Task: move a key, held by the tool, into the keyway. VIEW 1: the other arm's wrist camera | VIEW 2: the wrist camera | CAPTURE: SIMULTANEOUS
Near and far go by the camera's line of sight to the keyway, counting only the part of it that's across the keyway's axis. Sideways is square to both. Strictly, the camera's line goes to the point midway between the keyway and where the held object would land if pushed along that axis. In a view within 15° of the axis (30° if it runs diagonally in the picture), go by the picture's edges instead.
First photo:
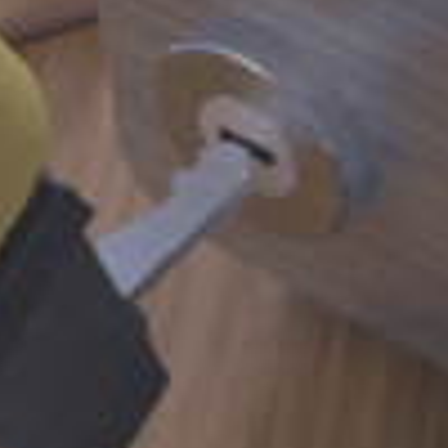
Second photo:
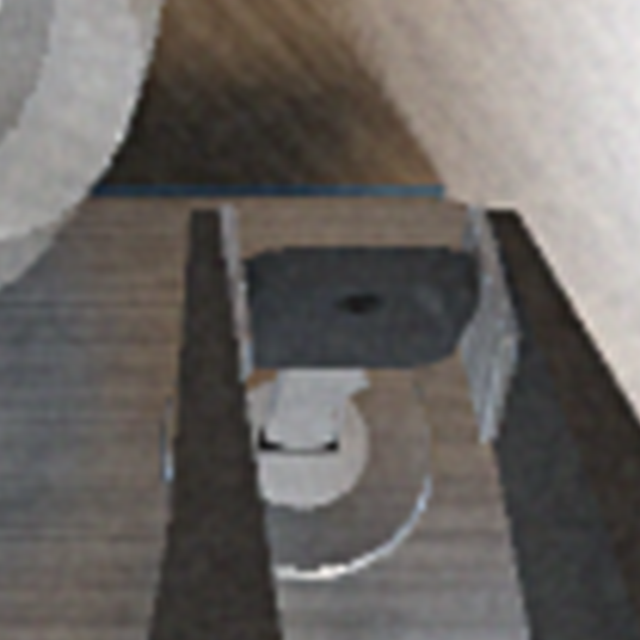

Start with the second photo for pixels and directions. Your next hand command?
It's lined up and straight, so push it straight in.
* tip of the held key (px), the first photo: (240, 152)
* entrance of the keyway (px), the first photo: (247, 147)
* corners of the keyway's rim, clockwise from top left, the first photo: (218, 124), (275, 153), (276, 170), (220, 141)
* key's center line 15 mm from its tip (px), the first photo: (156, 233)
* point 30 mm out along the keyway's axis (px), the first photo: (76, 310)
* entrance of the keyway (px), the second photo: (298, 440)
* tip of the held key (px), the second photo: (301, 437)
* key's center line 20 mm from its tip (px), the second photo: (326, 370)
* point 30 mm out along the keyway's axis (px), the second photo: (339, 337)
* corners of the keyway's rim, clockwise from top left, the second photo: (258, 427), (338, 427), (340, 453), (259, 453)
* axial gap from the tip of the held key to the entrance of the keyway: 1.2 mm
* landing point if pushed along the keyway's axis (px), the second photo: (299, 441)
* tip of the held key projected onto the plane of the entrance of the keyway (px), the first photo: (247, 146)
